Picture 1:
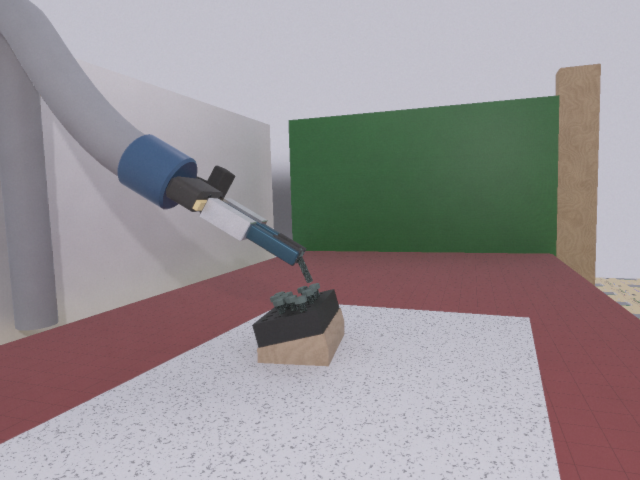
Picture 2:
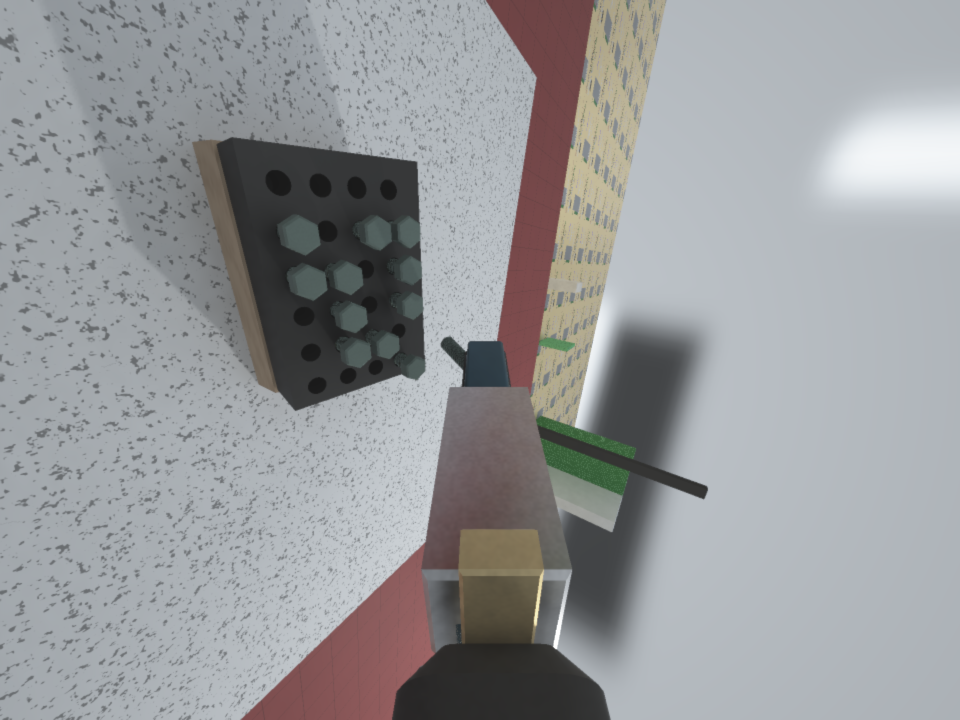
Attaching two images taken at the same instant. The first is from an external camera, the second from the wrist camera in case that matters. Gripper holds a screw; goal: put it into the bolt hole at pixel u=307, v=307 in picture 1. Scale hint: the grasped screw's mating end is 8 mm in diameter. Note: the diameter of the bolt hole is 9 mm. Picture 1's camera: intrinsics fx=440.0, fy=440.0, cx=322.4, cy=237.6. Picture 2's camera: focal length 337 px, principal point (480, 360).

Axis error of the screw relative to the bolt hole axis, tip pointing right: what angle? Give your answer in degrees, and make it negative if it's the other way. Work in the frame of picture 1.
9

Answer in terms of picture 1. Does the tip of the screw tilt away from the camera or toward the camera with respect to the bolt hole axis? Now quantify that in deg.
15° away

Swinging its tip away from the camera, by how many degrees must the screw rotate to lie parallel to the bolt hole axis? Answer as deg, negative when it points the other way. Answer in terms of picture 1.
-15

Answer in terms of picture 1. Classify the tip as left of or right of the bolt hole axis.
Right

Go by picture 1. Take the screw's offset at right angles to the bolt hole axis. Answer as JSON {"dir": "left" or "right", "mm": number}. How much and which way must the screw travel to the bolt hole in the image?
{"dir": "left", "mm": 10.6}

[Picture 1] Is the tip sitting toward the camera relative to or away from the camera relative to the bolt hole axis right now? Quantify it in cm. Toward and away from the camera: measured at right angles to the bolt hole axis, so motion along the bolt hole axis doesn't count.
0.40 cm toward
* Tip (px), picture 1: (310, 281)
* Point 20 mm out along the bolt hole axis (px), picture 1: (302, 290)
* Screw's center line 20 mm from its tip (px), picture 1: (303, 266)
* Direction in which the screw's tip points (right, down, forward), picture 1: [0.38, 0.87, 0.31]
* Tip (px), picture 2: (446, 342)
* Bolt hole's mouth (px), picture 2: (398, 331)
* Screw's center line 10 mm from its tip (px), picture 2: (456, 353)
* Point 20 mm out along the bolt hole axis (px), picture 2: (419, 341)
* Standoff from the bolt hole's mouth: 2.84 cm
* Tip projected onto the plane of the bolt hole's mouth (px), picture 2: (415, 328)
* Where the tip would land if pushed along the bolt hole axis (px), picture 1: (316, 305)

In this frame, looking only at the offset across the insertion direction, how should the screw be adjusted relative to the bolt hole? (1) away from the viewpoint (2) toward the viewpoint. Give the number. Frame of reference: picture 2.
2

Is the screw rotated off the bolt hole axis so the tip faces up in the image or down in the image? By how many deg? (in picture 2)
17° up

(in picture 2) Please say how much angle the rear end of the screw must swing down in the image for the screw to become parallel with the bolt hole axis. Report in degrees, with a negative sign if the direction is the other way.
-17
